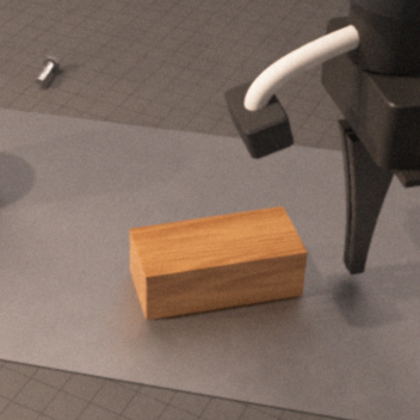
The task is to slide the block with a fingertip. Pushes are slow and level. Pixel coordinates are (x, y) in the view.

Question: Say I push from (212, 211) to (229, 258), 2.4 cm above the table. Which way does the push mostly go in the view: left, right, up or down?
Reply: down

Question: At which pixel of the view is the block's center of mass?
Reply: (216, 261)

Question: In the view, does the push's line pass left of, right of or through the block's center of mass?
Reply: Right of it

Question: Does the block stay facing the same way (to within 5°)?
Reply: No
